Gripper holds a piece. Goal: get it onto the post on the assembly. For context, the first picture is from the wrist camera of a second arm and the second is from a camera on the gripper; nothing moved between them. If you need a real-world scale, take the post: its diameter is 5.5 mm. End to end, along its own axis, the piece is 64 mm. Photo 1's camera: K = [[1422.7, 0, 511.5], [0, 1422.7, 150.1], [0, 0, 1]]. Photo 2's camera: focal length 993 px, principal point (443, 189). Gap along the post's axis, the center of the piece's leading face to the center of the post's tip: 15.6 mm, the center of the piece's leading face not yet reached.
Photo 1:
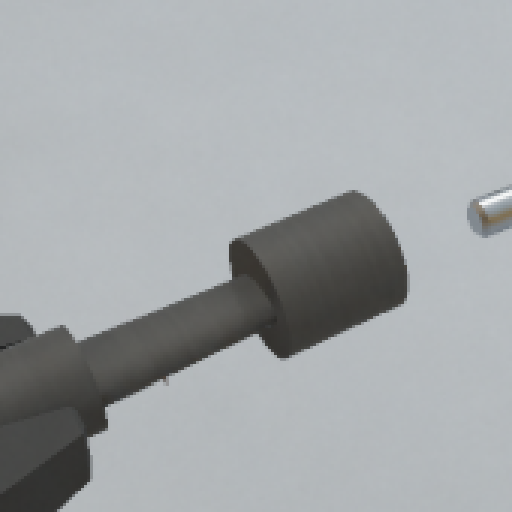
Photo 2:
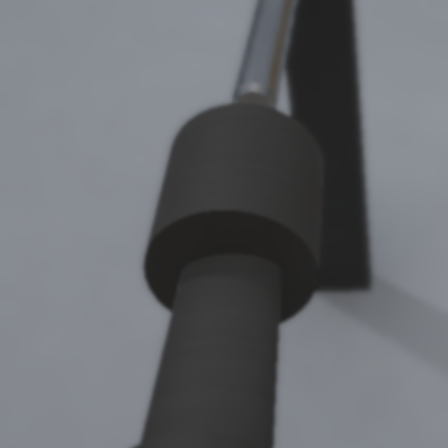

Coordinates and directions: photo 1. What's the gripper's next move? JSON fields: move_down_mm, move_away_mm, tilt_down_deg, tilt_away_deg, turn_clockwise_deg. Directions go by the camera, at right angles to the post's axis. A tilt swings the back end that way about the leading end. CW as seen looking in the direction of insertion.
{"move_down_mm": 1.3, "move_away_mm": 3.1, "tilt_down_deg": -3, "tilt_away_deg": 0, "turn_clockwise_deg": 0}
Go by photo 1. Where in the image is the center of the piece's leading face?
(376, 247)
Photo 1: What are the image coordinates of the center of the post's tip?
(474, 220)
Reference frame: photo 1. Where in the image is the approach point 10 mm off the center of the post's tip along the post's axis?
(409, 245)
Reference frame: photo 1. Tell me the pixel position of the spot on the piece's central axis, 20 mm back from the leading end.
(233, 310)
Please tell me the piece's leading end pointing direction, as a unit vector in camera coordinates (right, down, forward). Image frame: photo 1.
[0.81, -0.35, 0.46]
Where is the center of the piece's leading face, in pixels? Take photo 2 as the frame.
(247, 163)
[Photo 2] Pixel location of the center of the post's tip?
(253, 105)
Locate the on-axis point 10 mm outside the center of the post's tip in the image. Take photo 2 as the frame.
(242, 154)
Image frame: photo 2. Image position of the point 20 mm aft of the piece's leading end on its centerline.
(227, 301)
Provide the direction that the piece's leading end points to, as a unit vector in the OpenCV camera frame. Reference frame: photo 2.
[-0.06, -0.64, 0.76]
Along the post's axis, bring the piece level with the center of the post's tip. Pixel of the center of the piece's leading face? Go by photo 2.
(264, 84)
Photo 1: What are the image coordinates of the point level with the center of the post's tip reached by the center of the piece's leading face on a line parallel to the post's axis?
(479, 207)
